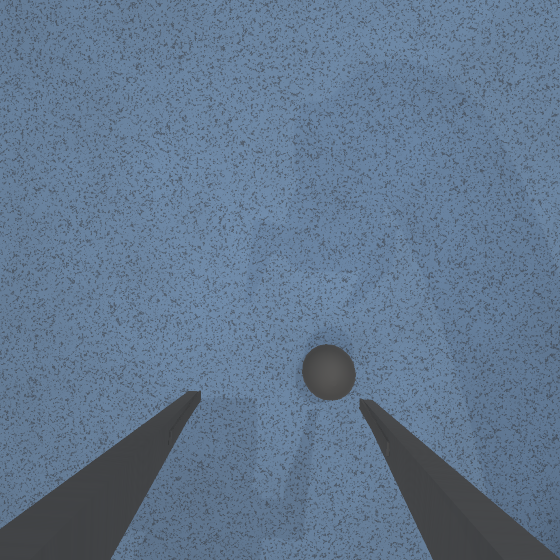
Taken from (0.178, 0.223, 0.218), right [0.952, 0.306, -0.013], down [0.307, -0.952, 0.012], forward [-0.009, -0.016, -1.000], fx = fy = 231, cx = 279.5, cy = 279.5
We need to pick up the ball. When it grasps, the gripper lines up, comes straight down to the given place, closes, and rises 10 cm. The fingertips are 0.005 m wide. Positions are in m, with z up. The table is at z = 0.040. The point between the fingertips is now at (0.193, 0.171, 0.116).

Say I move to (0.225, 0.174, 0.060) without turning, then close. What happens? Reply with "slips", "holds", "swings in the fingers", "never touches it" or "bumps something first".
holds

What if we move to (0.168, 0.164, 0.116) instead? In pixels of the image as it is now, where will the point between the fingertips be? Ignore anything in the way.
(220, 396)

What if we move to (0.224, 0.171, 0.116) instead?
(346, 421)

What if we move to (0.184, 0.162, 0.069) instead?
(263, 370)

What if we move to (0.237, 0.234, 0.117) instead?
(420, 294)
